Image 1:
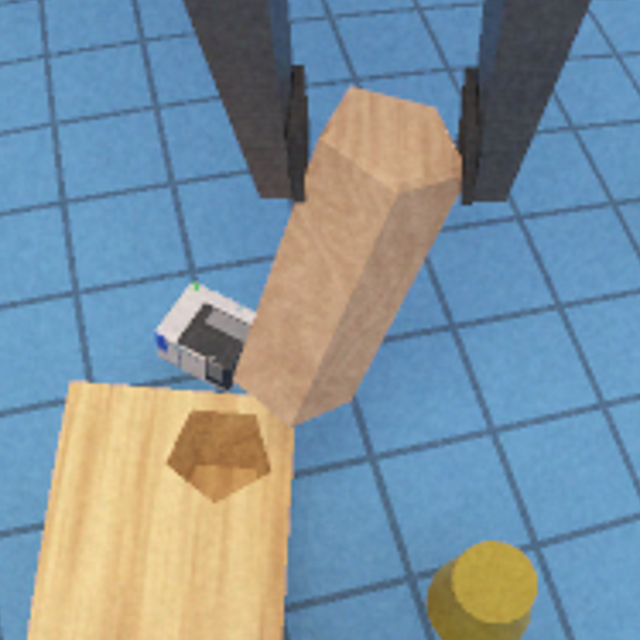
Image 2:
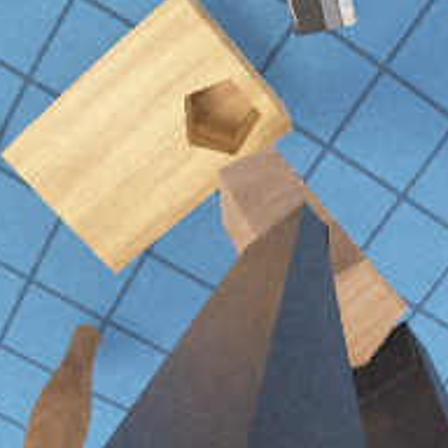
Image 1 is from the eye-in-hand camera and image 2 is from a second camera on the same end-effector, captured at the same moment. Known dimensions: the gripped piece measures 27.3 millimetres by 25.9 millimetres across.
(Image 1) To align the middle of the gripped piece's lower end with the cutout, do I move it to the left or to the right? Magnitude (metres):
0.017 m left
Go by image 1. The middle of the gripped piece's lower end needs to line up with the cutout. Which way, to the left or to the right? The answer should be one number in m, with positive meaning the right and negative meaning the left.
-0.017
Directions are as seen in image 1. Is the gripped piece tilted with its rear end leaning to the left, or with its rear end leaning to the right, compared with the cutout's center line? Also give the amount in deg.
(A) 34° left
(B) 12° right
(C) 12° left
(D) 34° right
B
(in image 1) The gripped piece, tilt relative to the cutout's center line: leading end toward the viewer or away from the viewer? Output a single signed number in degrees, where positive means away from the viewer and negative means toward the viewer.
-6
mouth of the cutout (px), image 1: x=219, y=452
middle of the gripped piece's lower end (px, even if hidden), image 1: x=291, y=377
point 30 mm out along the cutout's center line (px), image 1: x=217, y=396
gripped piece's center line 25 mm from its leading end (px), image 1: x=321, y=308
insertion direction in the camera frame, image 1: [-0.13, 0.52, 0.84]
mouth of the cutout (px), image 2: x=219, y=118
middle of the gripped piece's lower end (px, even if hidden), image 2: x=257, y=188
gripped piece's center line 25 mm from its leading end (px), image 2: x=281, y=223
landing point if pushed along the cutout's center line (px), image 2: x=253, y=152
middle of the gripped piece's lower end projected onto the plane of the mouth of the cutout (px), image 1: x=285, y=453
